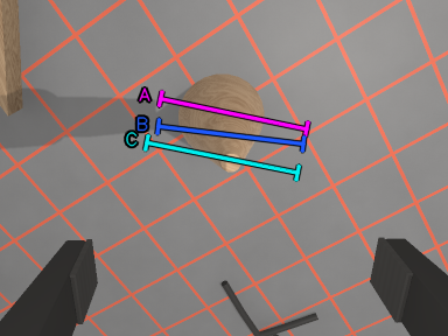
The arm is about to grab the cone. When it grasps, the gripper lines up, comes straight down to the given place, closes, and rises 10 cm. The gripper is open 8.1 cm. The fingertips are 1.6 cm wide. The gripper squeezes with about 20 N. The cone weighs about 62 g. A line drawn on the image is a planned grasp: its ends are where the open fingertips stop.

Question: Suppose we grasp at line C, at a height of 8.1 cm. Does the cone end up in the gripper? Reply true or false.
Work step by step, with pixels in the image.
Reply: Open fingertips: (146, 142) and (297, 172)
Way in: clear.
The fingers overlap it by 0.8 cm from their tips.
Width at the pads: 1.4 cm
Once gripped, the pads press on it about 15° from head-on.
Weight: about 62 g
Center of mass: (223, 127), 0.0 cm horizontally from the middle of where it's gripped
The pads can hold that.
Answer: true
